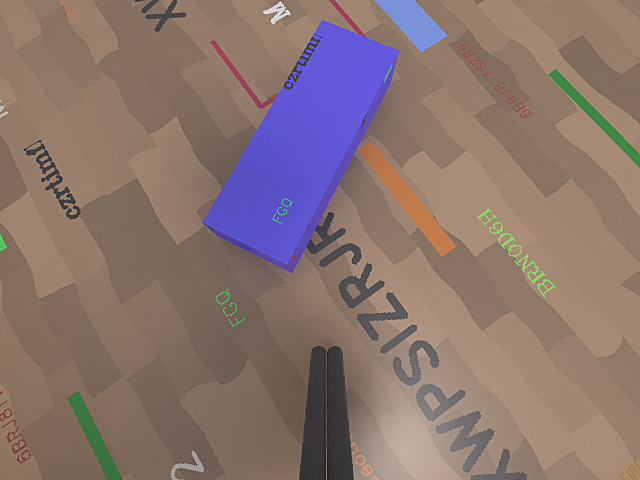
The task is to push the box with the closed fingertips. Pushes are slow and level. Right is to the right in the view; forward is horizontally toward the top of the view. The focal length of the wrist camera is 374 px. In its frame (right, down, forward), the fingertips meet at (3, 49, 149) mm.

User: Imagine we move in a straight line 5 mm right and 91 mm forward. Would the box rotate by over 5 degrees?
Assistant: No

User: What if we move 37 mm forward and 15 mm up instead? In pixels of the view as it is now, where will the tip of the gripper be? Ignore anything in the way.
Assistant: (326, 264)

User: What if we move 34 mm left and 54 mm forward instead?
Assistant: (248, 232)

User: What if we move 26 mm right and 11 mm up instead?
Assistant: (396, 365)

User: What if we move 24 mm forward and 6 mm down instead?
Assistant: (326, 303)
